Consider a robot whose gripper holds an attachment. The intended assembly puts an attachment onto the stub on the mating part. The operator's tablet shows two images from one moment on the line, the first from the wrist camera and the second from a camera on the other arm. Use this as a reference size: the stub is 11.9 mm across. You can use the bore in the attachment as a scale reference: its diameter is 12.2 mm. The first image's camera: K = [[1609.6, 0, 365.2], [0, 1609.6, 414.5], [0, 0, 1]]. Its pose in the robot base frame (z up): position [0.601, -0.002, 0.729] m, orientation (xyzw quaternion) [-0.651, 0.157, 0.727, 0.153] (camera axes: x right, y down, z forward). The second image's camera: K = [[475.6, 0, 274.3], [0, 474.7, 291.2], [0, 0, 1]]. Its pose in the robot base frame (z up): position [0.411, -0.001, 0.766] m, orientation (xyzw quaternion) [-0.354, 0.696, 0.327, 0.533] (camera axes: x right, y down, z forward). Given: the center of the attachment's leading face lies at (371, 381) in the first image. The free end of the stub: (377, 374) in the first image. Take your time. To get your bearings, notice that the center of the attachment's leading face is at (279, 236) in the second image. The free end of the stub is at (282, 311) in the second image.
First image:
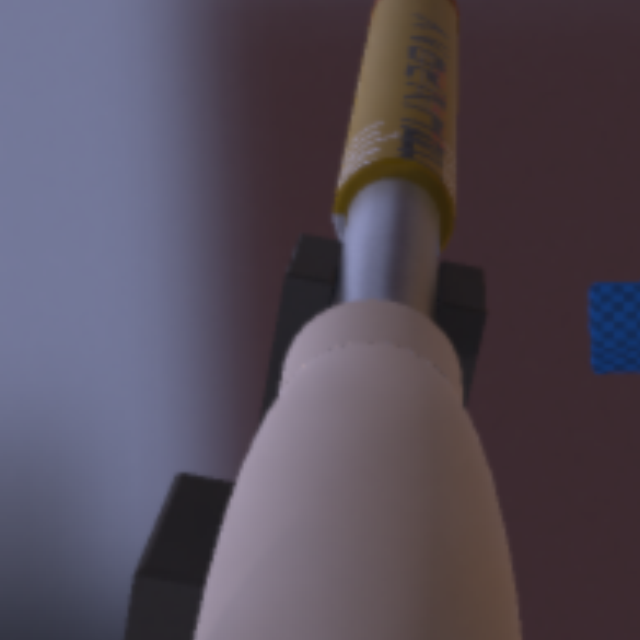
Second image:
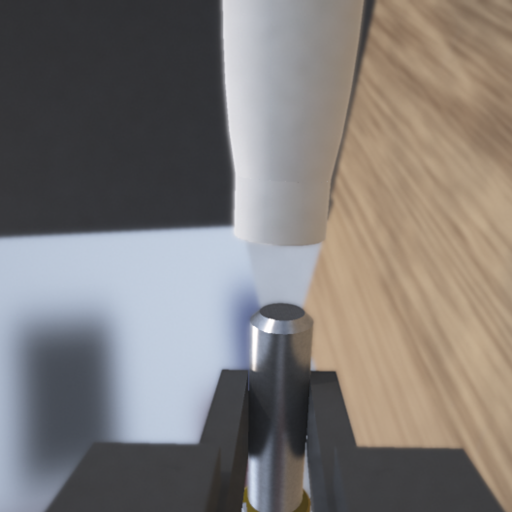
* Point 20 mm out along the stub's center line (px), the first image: (366, 470)
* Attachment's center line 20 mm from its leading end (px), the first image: (367, 477)
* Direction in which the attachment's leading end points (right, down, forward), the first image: [0.02, -0.42, 0.91]
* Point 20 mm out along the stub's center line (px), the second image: (286, 202)
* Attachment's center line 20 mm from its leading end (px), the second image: (286, 122)
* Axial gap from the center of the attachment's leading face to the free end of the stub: 12.7 mm
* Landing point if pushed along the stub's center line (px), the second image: (277, 299)
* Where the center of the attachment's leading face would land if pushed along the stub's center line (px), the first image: (378, 325)
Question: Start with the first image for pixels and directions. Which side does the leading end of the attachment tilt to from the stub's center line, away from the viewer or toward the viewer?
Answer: Away
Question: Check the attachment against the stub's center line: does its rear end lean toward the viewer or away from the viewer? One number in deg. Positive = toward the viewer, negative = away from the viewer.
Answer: 3
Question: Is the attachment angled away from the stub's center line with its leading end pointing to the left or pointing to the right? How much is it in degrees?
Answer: 1° left
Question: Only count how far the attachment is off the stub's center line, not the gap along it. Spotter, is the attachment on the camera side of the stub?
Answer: Yes
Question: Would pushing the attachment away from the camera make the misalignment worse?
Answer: No
